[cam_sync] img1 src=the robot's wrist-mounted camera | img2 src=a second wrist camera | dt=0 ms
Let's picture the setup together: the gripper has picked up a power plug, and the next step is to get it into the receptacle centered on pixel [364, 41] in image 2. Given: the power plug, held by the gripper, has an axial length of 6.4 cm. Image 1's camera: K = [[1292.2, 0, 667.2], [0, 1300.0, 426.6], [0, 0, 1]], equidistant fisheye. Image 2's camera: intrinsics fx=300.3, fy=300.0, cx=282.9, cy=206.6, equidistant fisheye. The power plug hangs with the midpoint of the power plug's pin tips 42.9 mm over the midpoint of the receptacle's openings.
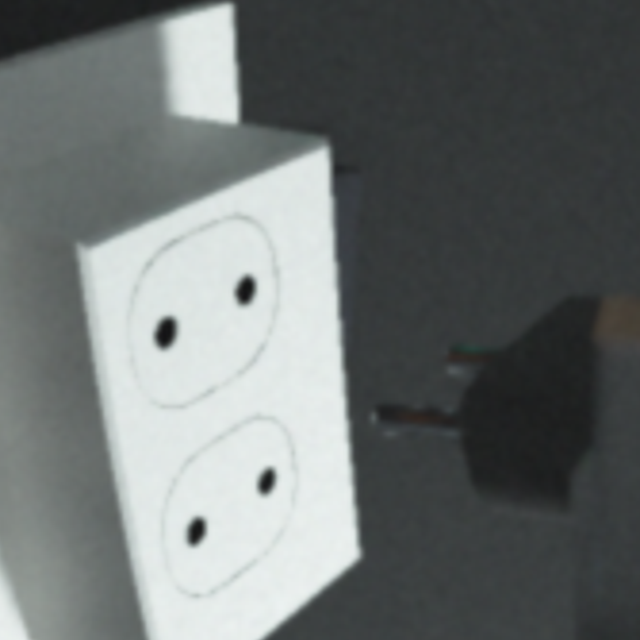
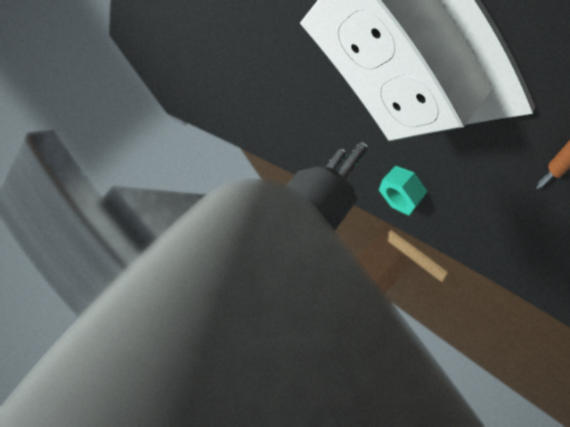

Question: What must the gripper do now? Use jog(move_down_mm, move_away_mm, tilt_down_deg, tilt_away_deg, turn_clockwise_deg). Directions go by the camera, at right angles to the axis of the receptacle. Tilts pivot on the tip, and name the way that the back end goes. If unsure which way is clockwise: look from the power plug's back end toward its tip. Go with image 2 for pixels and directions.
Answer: jog(-34.3, -3.2, -9, -2, 3)
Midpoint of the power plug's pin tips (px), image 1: (417,387)
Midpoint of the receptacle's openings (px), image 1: (232,505)
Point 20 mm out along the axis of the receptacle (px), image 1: (320,538)
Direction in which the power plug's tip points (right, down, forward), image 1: [-0.90, -0.09, 0.42]
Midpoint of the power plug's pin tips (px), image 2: (352,148)
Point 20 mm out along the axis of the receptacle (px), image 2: (338,59)
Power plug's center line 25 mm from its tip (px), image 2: (318,193)
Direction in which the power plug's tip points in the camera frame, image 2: [0.61, -0.78, 0.13]
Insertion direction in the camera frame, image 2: [0.72, -0.67, 0.18]
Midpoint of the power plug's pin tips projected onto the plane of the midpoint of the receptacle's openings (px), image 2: (406,98)
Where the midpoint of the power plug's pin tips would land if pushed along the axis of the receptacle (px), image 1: (204,327)
